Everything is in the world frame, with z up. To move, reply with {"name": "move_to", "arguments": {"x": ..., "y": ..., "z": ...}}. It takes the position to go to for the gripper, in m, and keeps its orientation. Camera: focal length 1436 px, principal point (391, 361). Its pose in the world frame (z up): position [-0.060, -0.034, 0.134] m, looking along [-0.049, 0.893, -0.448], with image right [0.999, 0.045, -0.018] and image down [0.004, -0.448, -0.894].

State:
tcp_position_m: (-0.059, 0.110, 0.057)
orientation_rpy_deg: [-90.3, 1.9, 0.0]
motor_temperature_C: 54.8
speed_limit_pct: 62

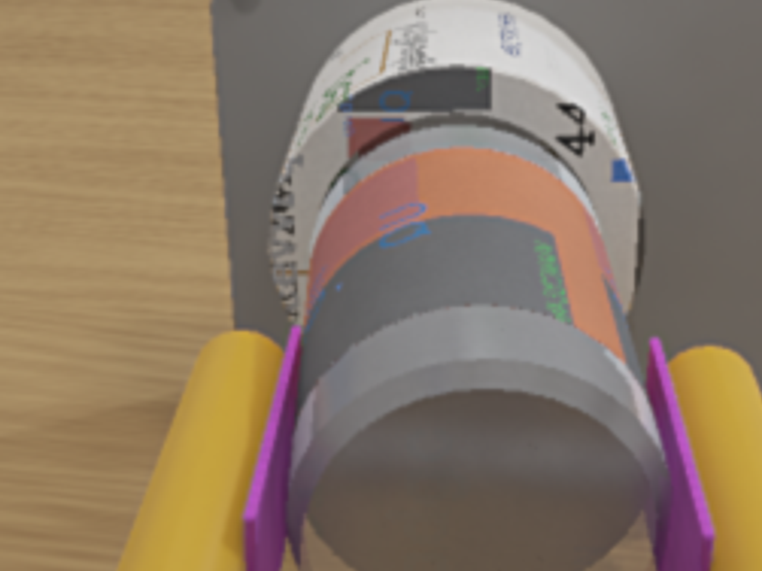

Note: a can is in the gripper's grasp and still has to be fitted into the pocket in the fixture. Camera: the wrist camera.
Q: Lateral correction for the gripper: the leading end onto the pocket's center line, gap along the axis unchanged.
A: {"name": "move_to", "arguments": {"x": -0.059, "y": 0.110, "z": 0.054}}

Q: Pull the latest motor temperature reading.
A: 54.8 C

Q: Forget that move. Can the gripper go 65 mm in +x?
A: {"name": "move_to", "arguments": {"x": 0.006, "y": 0.110, "z": 0.057}}
